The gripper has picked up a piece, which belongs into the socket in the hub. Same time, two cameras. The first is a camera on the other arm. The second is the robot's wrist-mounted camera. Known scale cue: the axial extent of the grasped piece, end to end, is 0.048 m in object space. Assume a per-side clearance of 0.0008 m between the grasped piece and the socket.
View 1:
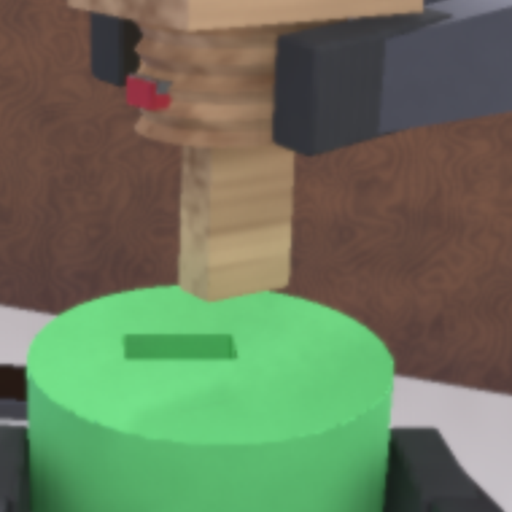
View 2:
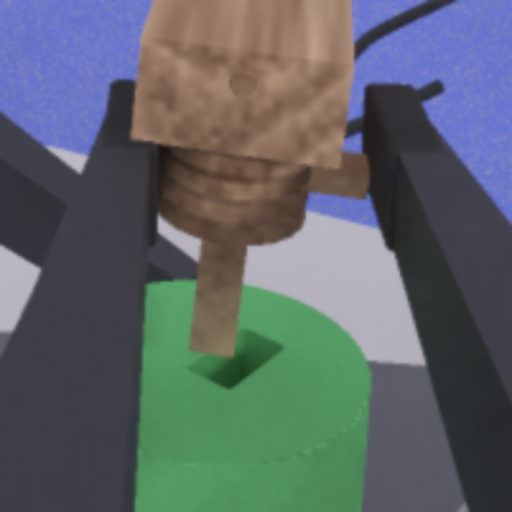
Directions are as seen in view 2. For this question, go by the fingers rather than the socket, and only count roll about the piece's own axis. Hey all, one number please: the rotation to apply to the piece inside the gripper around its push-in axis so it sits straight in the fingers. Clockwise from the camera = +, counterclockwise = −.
-6°
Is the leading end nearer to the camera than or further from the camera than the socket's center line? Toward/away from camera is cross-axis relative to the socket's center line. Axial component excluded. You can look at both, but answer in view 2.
nearer
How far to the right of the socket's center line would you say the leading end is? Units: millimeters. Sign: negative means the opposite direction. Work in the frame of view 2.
-3.4
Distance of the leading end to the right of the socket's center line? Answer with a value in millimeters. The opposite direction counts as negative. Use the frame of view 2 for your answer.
-3.4
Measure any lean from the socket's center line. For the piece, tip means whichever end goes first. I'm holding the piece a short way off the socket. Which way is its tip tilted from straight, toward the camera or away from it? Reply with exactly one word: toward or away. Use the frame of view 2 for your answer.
away
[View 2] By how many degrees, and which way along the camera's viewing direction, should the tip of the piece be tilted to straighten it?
3° toward the camera
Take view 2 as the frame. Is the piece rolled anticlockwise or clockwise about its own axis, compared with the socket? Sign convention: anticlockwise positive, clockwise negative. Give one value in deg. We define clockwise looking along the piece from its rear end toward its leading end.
32
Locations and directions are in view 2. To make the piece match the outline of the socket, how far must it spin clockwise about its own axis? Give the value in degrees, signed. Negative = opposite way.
32
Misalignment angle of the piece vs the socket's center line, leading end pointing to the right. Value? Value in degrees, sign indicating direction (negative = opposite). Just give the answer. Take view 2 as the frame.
-4
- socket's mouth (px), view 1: (179, 346)
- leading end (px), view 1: (234, 288)
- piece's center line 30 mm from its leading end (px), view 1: (242, 51)
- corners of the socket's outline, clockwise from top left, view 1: (122, 334), (233, 334), (238, 359), (123, 359)
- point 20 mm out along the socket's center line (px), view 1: (182, 198)
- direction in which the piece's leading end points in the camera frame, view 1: [-0.01, 0.96, 0.28]
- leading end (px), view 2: (214, 328)
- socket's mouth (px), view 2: (237, 357)
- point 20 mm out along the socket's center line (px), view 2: (243, 228)
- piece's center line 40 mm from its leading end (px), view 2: (246, 60)
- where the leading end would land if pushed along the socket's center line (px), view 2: (212, 379)
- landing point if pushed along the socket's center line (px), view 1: (231, 345)
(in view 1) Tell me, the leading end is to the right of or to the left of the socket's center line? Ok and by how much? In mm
right, 6.7 mm
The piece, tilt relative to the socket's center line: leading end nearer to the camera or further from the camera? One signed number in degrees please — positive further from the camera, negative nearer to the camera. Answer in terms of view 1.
-5
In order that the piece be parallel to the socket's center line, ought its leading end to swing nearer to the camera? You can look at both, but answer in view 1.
no
